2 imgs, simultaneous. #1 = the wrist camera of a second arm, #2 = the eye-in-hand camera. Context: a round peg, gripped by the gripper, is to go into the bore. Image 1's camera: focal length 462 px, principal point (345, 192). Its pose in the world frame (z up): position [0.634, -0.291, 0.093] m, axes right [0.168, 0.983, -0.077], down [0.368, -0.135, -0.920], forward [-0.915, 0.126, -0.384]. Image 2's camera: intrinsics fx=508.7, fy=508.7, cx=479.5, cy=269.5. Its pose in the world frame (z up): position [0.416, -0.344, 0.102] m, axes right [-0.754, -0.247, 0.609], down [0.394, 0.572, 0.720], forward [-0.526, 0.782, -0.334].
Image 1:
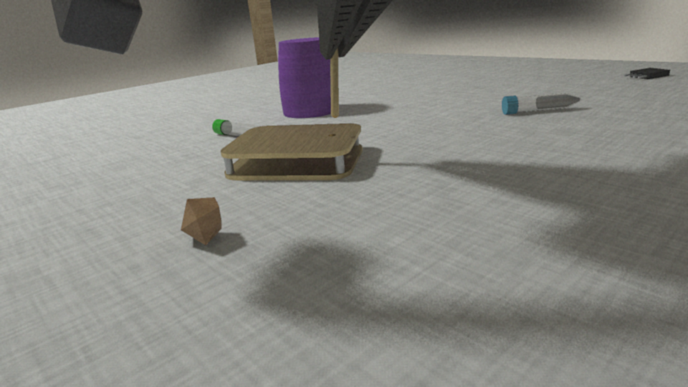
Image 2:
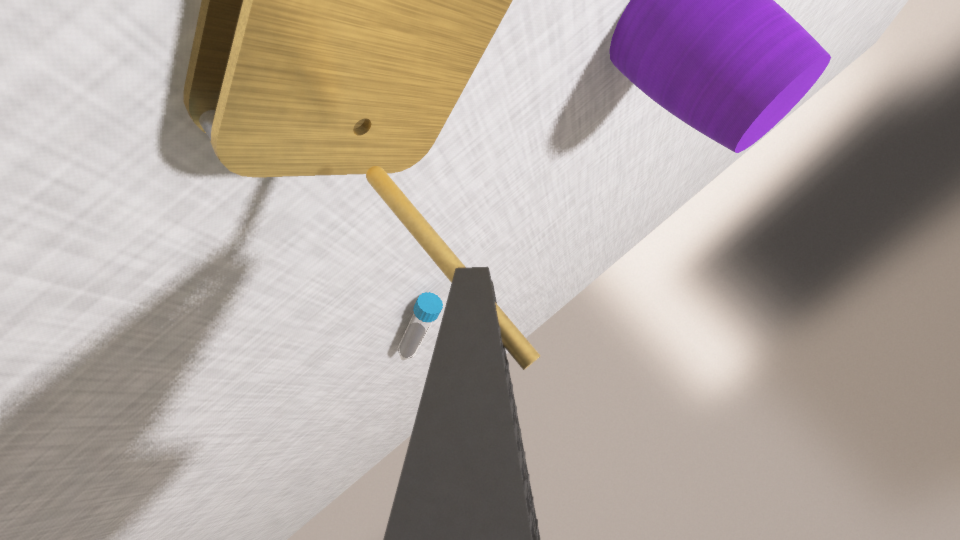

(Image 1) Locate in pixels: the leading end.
(335, 118)

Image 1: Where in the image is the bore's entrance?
(332, 135)

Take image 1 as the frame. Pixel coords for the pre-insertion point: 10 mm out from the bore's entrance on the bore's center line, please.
(330, 119)

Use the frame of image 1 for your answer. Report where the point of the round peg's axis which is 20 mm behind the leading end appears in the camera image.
(334, 84)

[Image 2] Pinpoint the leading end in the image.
(370, 169)

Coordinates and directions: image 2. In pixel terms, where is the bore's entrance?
(362, 127)

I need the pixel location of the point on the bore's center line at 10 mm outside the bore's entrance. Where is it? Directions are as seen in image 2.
(384, 153)

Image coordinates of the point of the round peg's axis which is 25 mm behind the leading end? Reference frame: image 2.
(434, 245)

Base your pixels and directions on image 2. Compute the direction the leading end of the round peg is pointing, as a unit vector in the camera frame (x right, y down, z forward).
[-0.63, -0.74, 0.24]

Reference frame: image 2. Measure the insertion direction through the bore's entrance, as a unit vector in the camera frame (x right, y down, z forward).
[-0.61, -0.72, 0.33]

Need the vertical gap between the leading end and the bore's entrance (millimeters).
11.6

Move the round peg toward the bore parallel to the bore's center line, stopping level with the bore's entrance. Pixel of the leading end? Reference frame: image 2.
(345, 138)

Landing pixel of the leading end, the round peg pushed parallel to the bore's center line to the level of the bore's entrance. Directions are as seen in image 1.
(336, 136)

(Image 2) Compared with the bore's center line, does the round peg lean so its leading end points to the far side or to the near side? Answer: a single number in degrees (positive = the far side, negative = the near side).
-6

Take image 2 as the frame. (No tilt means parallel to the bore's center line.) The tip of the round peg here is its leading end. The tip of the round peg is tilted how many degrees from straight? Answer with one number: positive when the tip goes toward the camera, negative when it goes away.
+6°

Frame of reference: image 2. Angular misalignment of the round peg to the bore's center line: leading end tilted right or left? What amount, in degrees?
0°

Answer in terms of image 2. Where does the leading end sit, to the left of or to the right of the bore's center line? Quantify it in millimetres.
5.1 mm left

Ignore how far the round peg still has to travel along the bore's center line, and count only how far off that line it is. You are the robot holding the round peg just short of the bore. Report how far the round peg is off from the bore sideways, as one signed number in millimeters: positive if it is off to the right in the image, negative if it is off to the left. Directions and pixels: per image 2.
-5.1 mm

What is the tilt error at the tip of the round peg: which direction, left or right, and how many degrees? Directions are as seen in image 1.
Left, 4°

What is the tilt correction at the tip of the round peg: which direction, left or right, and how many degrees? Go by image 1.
Right, 4°

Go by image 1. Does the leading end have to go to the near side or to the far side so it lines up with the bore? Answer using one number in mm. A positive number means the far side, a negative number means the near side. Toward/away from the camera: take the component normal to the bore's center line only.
4.4
